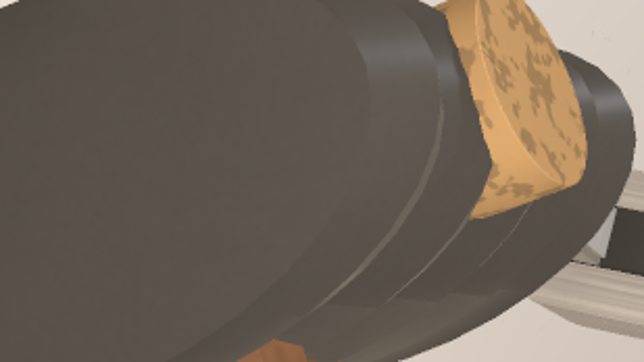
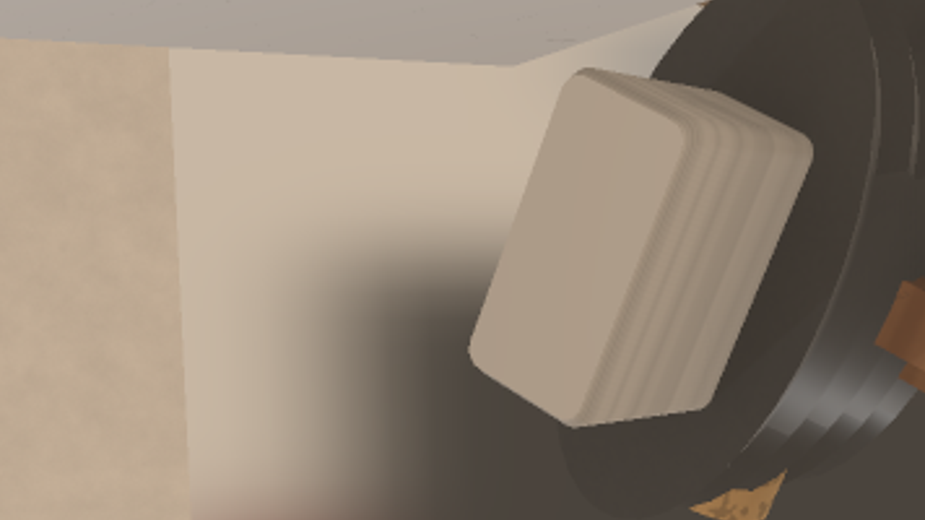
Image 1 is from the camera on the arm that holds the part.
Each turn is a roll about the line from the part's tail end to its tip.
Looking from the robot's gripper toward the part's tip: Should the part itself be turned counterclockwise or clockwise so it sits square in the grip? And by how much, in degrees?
Clockwise, 17 deg
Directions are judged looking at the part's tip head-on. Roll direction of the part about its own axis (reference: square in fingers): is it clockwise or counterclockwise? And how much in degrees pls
Clockwise, 17 deg
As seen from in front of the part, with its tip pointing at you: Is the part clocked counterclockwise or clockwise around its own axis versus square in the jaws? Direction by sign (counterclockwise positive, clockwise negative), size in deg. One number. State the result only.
-17
